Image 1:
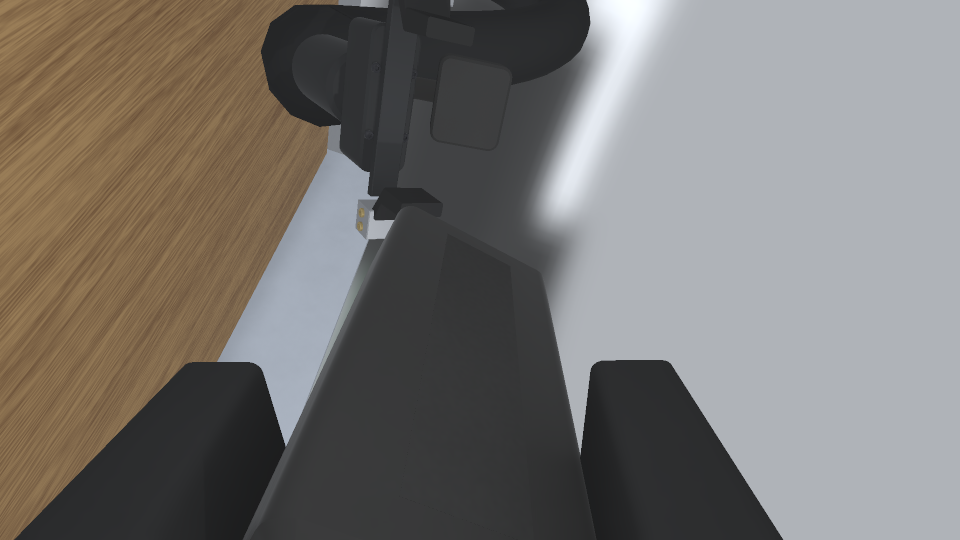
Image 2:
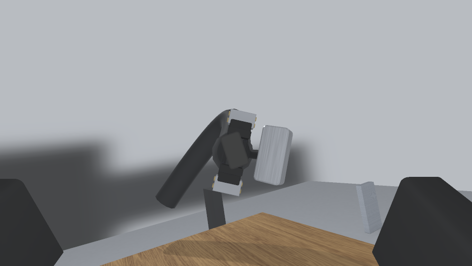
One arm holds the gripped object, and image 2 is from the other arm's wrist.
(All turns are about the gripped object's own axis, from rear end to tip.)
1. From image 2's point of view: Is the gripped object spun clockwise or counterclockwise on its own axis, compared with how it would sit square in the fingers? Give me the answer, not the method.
counterclockwise
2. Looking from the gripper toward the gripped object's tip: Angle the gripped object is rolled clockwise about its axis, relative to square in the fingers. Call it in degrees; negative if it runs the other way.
31
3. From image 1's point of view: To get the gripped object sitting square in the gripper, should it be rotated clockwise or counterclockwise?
counterclockwise
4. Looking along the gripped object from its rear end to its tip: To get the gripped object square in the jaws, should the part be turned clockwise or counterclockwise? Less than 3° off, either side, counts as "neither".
counterclockwise
